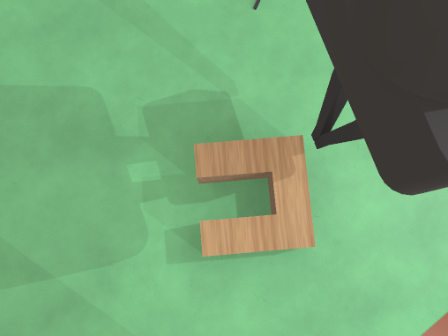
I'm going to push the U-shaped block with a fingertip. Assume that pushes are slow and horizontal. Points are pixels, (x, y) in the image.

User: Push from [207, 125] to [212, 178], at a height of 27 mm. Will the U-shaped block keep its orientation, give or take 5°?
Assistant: No

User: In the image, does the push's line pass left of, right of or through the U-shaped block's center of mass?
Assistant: Left of it

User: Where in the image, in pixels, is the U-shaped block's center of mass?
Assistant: [258, 196]
